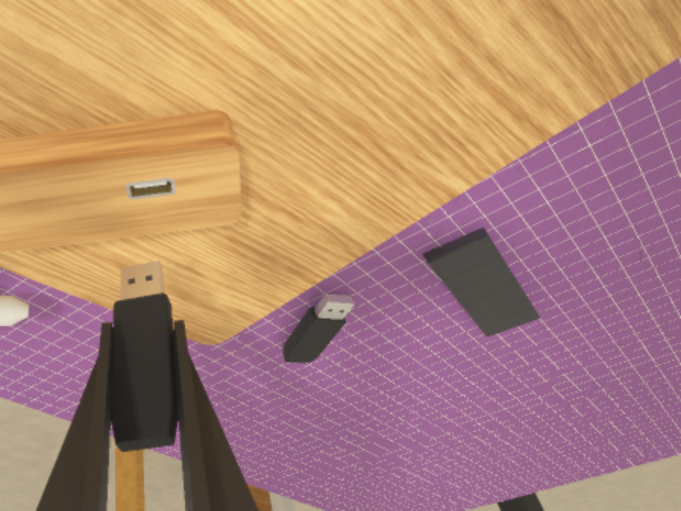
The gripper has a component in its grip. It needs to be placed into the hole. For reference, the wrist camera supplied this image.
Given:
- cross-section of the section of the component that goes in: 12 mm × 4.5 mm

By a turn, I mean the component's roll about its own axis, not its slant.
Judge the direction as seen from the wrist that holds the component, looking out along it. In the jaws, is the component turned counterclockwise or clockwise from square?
counterclockwise
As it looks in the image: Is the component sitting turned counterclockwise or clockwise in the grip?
counterclockwise
